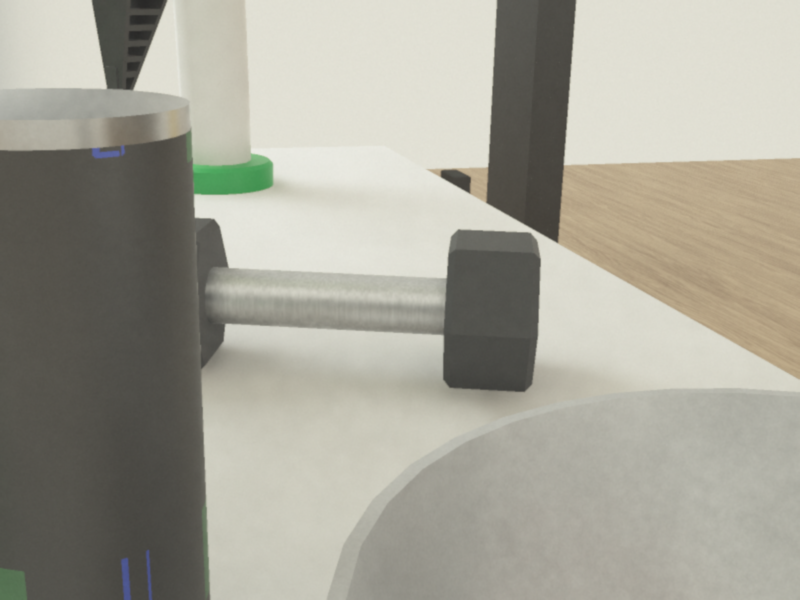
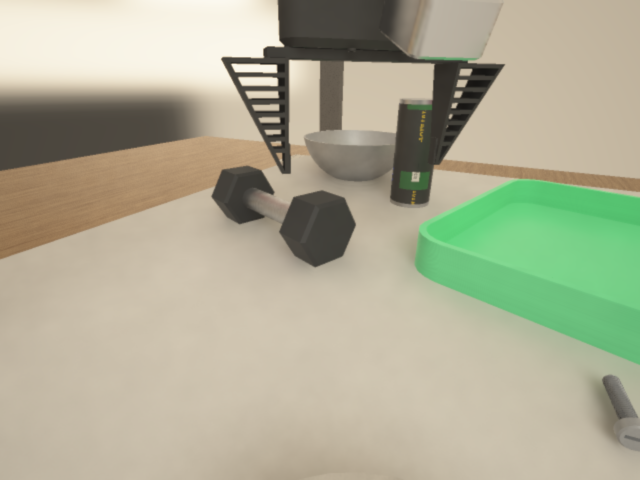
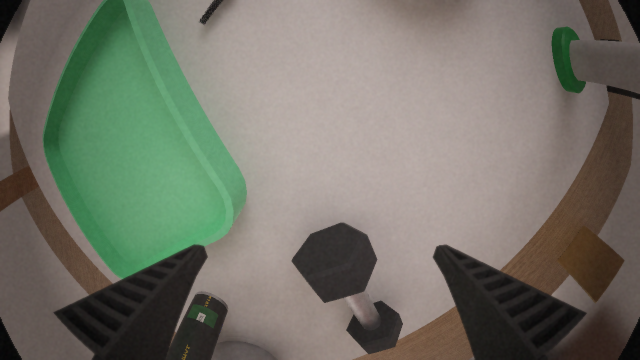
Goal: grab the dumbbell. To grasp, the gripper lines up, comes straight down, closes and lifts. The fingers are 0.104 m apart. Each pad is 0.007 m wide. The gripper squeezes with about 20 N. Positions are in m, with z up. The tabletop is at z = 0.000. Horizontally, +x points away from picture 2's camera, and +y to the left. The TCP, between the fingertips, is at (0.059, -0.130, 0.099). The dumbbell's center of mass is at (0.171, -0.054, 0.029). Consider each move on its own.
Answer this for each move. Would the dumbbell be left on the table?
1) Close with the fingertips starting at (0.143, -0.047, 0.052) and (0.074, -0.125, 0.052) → Yes
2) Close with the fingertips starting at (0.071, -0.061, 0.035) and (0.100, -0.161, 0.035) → Yes
